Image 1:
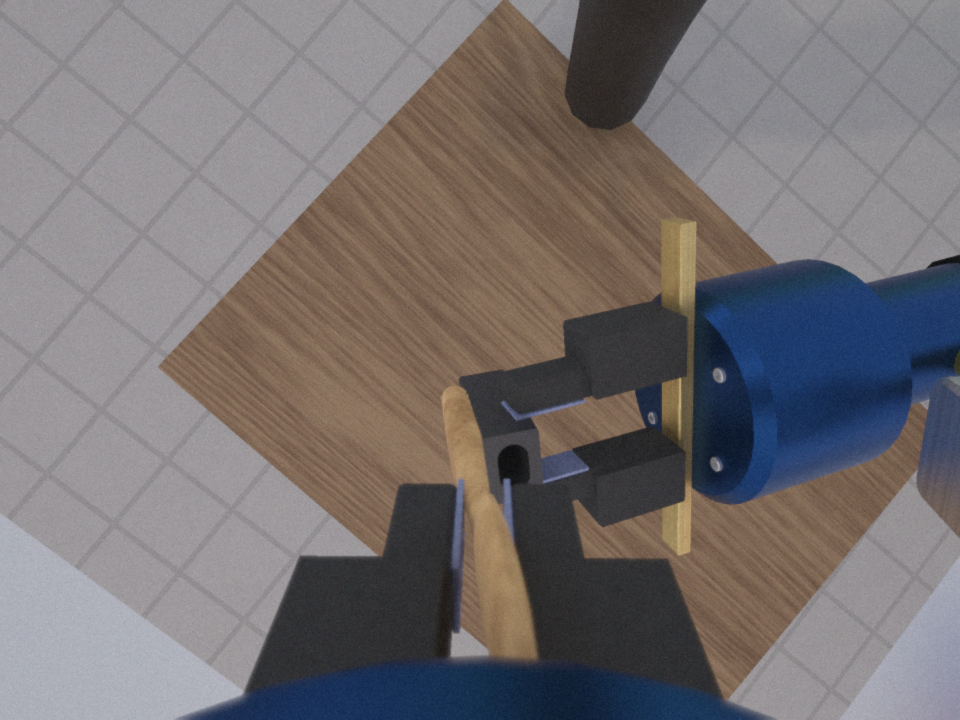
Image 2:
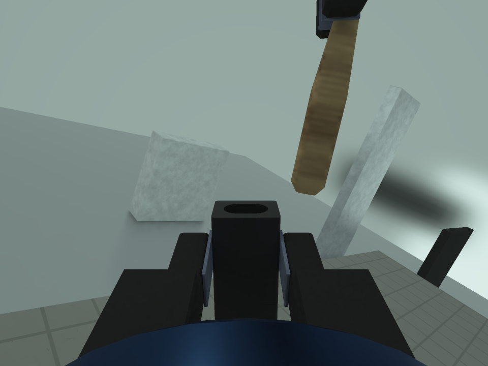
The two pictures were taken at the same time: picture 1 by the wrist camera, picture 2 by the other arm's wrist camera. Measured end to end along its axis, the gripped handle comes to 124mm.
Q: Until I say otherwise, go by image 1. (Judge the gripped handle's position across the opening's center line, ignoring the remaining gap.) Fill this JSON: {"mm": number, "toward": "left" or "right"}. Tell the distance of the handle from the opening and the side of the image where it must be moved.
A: {"mm": 9.9, "toward": "right"}
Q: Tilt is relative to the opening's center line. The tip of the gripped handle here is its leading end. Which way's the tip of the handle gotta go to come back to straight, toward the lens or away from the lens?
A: Toward
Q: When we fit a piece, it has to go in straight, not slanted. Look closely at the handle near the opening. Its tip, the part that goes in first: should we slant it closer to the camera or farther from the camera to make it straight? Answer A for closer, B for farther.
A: A
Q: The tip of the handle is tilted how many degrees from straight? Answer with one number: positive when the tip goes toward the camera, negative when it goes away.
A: -11°
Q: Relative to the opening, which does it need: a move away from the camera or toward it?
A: away
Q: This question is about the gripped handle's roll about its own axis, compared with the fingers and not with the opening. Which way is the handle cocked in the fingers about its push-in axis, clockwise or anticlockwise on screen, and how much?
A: anticlockwise, 6°
